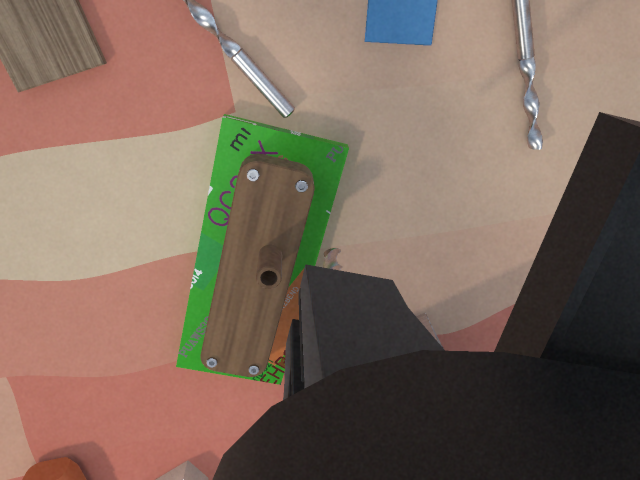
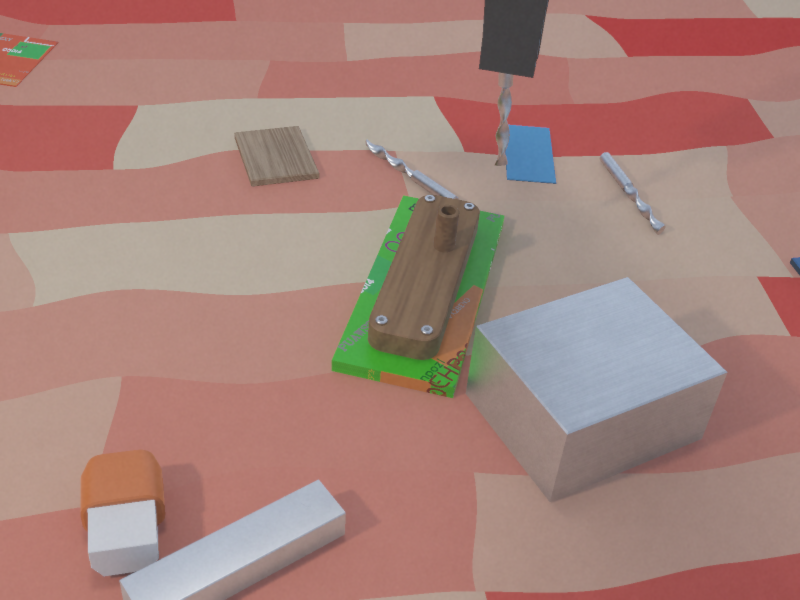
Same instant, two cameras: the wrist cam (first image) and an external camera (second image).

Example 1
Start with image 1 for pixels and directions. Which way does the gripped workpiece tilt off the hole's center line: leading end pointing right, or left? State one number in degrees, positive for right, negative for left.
+4
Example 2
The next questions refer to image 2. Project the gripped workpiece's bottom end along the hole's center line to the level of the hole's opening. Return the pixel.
(497, 190)
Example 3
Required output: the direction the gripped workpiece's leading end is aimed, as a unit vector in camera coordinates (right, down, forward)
[0.00, 0.83, 0.56]
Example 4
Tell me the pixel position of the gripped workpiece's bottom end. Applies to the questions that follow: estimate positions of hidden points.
(501, 164)
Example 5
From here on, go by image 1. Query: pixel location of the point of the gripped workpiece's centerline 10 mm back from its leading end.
(332, 262)
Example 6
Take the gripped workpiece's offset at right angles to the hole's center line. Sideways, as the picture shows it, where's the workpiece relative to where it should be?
Too far right
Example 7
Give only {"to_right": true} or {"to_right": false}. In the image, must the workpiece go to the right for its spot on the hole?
{"to_right": false}
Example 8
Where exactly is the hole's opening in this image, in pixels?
(268, 278)
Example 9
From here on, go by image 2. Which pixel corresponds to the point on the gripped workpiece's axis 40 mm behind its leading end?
(505, 77)
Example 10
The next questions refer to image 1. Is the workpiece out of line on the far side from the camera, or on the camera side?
On the camera side, 16 mm.
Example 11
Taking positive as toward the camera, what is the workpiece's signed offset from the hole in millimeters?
+16 mm
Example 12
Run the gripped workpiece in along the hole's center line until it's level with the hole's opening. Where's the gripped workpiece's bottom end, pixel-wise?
(329, 235)
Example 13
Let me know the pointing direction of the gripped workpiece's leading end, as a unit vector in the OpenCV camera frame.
[0.02, -0.32, 0.95]
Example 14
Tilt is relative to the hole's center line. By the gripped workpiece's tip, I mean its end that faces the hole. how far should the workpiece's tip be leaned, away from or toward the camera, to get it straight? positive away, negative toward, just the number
-6°
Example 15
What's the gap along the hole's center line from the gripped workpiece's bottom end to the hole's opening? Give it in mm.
14 mm
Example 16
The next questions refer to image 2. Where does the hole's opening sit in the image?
(448, 210)
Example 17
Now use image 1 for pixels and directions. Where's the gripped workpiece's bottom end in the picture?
(332, 252)
